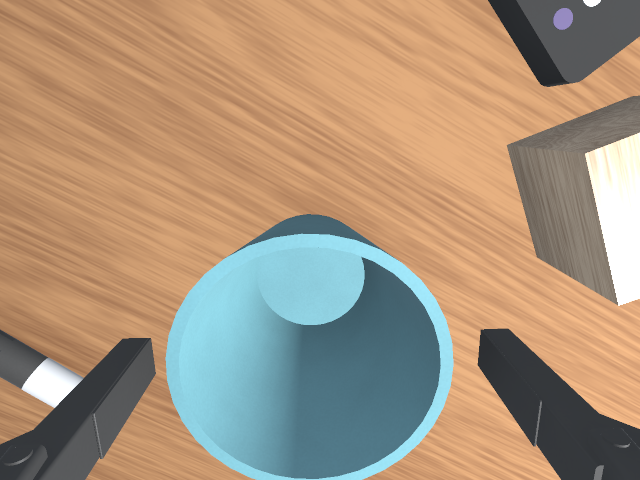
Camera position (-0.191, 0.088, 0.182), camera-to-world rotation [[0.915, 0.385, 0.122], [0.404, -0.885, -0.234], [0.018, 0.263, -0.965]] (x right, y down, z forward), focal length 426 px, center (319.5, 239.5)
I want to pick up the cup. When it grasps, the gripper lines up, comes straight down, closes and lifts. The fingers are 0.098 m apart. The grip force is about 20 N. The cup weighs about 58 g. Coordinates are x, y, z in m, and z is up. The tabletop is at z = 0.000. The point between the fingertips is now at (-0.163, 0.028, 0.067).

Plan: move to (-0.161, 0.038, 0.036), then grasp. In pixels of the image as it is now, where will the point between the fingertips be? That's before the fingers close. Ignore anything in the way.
(332, 286)

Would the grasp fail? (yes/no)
no

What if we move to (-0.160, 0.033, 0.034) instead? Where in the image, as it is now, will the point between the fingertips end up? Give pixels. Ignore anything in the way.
(328, 298)

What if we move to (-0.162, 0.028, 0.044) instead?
(319, 319)
